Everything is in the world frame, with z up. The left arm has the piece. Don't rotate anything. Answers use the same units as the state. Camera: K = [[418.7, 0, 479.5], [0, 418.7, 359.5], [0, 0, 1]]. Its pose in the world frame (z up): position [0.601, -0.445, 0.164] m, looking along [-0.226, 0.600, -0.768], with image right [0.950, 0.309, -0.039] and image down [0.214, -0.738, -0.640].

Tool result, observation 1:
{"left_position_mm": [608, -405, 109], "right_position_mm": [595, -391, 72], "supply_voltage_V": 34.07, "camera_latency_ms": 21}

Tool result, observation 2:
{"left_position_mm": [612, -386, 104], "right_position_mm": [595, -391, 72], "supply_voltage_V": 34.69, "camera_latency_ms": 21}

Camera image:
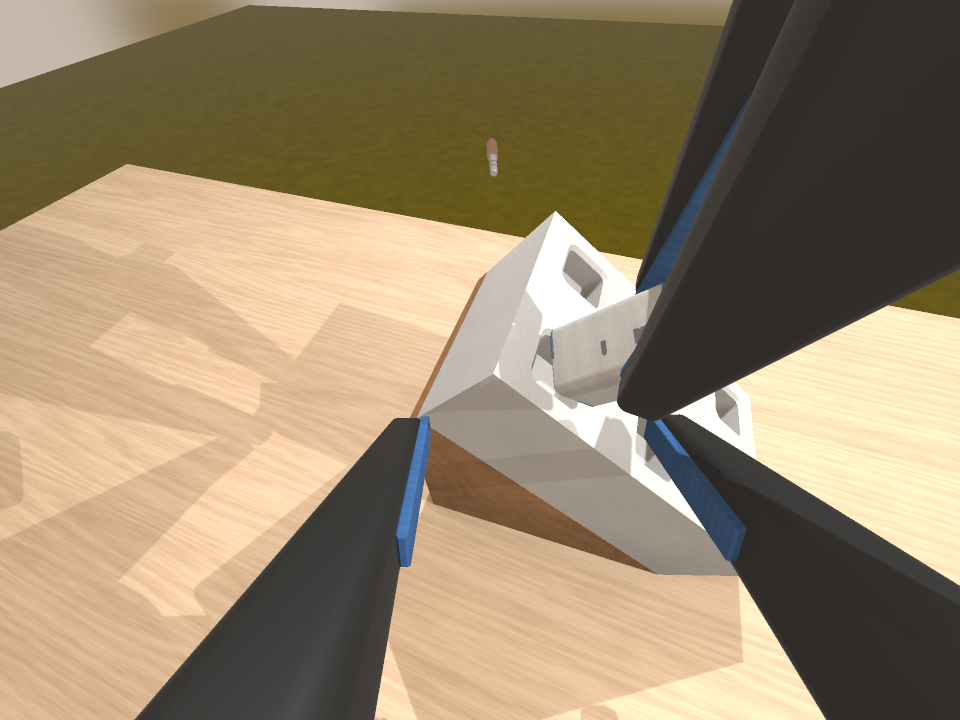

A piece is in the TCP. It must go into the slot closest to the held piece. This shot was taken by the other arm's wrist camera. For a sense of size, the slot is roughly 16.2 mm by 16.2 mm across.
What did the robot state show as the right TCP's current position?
[595, -391, 72]

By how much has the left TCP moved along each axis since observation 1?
[4, 19, -5]

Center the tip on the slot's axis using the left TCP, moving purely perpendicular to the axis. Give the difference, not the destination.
[5, 11, -4]
